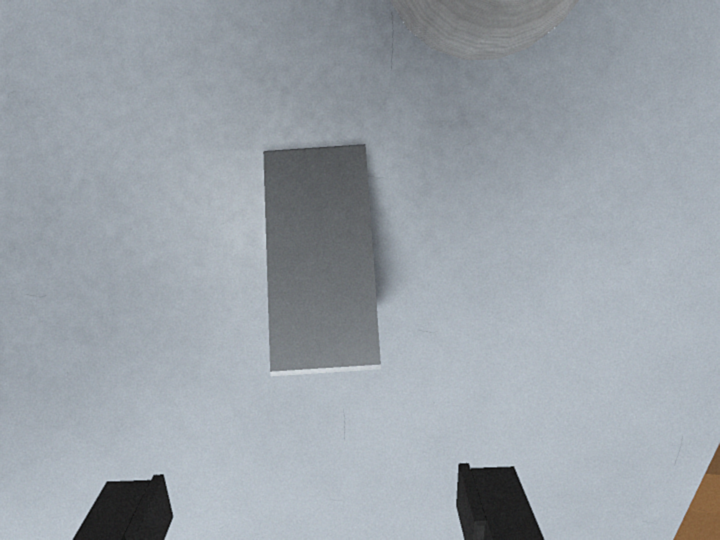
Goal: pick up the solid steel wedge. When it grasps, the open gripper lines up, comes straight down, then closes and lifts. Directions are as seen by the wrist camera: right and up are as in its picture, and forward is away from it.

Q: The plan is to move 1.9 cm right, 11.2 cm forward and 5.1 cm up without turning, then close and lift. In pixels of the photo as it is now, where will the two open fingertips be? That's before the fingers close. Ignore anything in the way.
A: (314, 254) and (448, 250)

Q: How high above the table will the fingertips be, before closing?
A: 1.2 cm

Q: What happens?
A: A finger hits the solid steel wedge on the way in.
